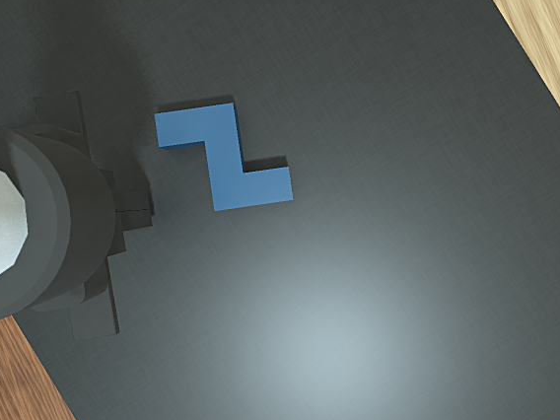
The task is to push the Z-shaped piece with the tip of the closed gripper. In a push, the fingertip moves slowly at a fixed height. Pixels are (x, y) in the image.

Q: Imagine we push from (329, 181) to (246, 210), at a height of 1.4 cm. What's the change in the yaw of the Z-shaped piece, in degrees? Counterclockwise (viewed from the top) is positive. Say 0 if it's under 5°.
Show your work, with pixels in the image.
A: In the image, it goes mostly left.
The center of mass is at (226, 158).
The push's line passes below the center of mass.
Pushing left, below the center of mass, turns it clockwise.
Answer: -27
